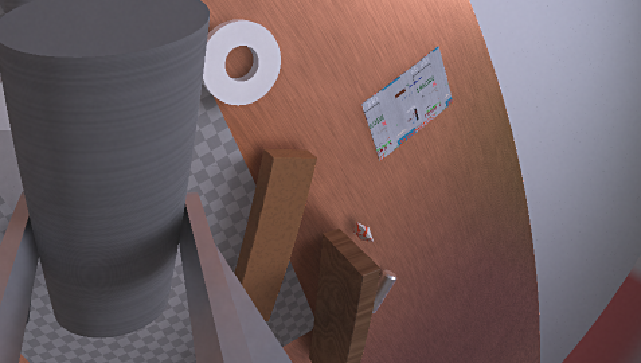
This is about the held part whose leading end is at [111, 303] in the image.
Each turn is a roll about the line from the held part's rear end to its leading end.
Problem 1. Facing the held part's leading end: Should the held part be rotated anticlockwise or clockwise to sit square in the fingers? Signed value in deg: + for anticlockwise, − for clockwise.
15
